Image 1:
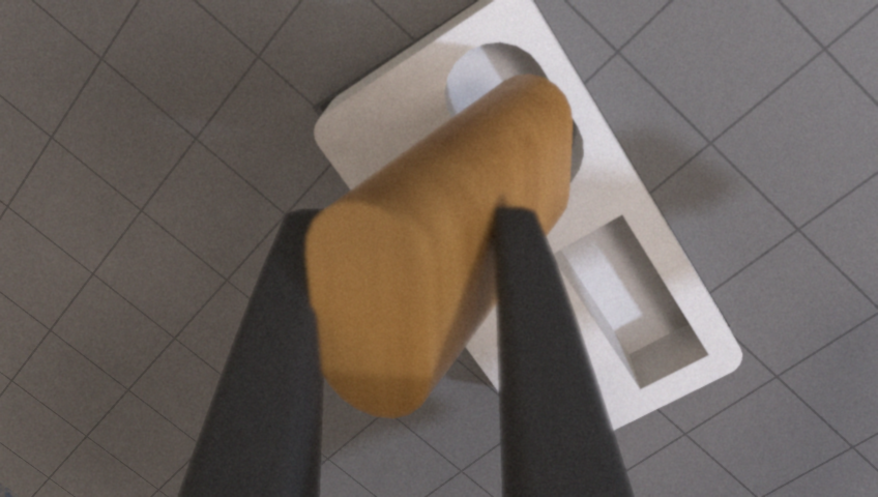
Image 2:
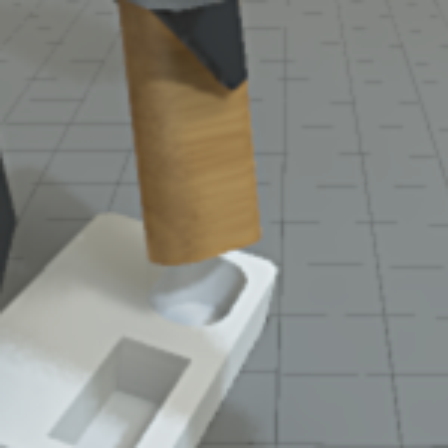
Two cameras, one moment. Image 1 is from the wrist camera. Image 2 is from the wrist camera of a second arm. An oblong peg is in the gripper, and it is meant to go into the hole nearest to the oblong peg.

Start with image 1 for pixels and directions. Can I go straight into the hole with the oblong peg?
No. Swing the oblong peg's tail end 20° right, pivoting on its tip. Twist it 33° counterclockwise, as seen from its tail end. Shift the oblong peg 1.8 mm left and 2.7 mm closer to the camera. Then slide it straight in.
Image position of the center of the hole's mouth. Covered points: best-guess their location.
[515, 123]
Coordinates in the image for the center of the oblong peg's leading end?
[528, 154]
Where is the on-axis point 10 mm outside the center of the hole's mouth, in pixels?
[516, 136]
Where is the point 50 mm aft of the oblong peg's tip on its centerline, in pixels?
[421, 262]
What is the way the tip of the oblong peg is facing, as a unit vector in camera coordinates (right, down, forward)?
[0.39, -0.40, 0.83]
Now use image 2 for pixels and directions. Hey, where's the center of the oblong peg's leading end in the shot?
[205, 247]
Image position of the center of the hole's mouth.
[198, 287]
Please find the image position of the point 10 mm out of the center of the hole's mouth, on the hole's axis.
[204, 255]
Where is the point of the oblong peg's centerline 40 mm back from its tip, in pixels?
[188, 86]
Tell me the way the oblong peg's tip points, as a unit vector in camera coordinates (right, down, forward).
[0.10, 0.95, 0.30]
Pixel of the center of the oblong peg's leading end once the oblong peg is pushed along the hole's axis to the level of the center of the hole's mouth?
[196, 294]
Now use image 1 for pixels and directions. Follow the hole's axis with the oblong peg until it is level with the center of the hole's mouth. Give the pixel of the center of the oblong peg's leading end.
[525, 134]
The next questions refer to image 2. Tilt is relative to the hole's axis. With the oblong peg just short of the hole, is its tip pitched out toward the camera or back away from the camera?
Out toward the camera
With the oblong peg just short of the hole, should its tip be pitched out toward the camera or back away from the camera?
Back away from the camera
